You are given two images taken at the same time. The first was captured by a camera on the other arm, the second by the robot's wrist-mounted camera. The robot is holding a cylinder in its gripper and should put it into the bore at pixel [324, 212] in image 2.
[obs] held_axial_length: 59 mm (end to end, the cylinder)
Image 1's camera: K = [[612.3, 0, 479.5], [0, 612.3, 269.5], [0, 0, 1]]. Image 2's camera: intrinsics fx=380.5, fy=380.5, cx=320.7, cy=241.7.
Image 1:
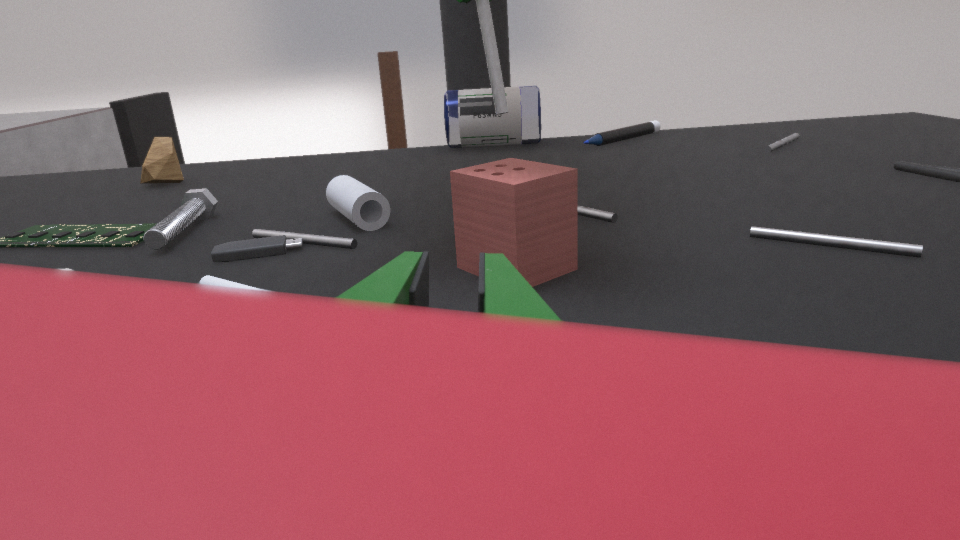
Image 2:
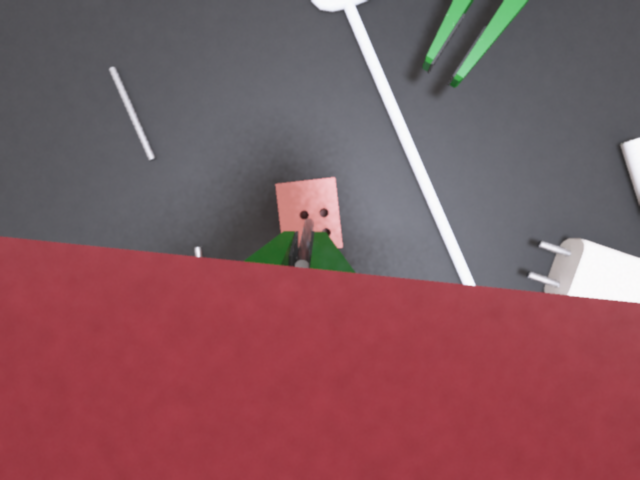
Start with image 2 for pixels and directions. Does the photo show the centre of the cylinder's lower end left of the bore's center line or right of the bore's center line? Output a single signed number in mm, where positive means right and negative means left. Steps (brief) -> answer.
Leading end at [309, 223], bore at [324, 212]
Gap along the axis ≈ 20.2 mm
Pushed straight in, it lands at [310, 223]
Its miss has a component of 13.5 px left
Scale that way ≈ 1.95 px/mm
Offset = 13.5 / 1.95 = 6.9 mm
So: -6.9
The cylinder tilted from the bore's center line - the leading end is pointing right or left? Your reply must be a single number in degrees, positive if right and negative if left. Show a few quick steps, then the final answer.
Leading end at [309, 223]
50 mm back along its center line: [303, 257]
If it were straight, that would be at [303, 221]
The difference has a component of 0.5 px left
At about 3.01 px/mm, that's 0.5 / 3.01 = 0.2 mm
Its rear end leans asin(0.2 / 50) = 0° that way
So: 0
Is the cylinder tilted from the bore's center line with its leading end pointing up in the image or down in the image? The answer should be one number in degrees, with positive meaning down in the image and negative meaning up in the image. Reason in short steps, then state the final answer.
Leading end at [309, 223]
50 mm back along its center line: [303, 257]
If it were straight, that would be at [303, 221]
The difference has a component of 36.6 px down in the image
At about 3.01 px/mm, that's 36.6 / 3.01 = 12.2 mm
Its rear end leans asin(12.2 / 50) = 14° that way, so its leading end points up in the image
So: -14
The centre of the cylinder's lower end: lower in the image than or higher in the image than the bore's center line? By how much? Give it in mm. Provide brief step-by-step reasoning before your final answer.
Leading end at [309, 223], bore at [324, 212]
Gap along the axis ≈ 20.2 mm
Pushed straight in, it lands at [310, 223]
Its miss has a component of 10.8 px down in the image
Scale that way ≈ 1.95 px/mm
Offset = 10.8 / 1.95 = 5.5 mm
So: Lower, 5.5 mm
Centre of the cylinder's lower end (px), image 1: [502, 113]
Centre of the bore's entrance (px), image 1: [497, 173]
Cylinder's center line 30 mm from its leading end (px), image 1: [487, 27]
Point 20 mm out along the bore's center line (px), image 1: [494, 117]
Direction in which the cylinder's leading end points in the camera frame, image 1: [0.18, 0.97, 0.15]
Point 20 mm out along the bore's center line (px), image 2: [324, 211]
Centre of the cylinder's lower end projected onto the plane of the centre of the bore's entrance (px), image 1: [504, 168]
